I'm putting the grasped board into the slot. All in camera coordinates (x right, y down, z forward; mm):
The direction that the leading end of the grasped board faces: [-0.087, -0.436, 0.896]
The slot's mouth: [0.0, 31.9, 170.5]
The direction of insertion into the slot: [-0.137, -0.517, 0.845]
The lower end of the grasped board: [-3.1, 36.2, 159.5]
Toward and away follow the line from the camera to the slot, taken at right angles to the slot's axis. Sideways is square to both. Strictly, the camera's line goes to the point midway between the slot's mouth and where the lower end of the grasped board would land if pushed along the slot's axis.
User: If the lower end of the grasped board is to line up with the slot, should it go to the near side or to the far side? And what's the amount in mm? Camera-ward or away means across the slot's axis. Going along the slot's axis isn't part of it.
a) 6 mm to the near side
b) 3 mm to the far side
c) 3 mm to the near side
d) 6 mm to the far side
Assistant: b
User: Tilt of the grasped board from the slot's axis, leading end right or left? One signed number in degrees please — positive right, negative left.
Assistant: 2.1
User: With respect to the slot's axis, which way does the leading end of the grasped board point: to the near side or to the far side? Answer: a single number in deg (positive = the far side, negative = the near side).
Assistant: 5.8
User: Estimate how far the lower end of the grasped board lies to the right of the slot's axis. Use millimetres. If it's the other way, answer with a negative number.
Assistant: -4
